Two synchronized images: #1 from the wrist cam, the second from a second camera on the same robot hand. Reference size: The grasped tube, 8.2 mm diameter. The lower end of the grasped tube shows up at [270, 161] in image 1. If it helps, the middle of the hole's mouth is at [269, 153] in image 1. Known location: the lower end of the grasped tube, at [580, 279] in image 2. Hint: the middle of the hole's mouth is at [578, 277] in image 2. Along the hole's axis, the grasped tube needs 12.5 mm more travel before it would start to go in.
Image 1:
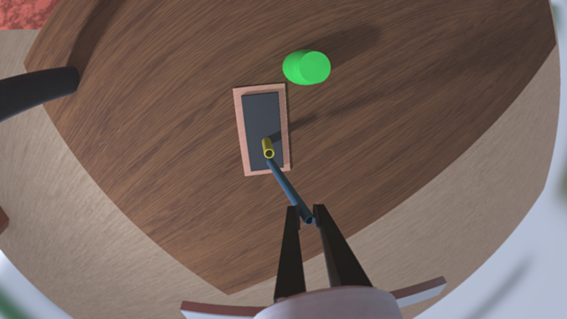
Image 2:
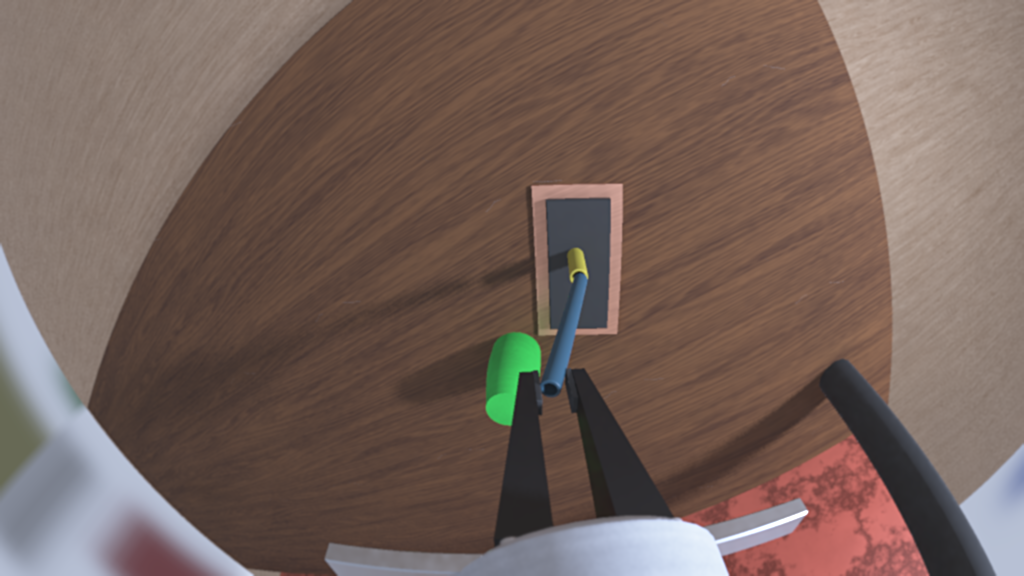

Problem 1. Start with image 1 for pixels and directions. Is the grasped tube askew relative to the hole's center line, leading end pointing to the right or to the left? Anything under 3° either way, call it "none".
Left
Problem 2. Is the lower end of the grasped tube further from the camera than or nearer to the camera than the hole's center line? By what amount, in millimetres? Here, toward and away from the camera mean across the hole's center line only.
Further, 4.0 mm
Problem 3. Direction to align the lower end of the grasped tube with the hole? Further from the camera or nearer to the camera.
Nearer
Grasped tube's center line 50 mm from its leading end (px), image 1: [285, 183]
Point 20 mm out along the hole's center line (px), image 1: [271, 160]
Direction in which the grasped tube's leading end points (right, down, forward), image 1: [-0.31, -0.38, 0.87]
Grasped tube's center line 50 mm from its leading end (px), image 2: [569, 320]
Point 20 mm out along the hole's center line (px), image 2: [580, 291]
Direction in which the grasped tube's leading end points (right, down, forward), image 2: [0.25, -0.41, 0.87]
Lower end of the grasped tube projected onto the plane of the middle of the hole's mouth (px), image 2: [579, 271]
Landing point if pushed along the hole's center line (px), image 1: [269, 156]
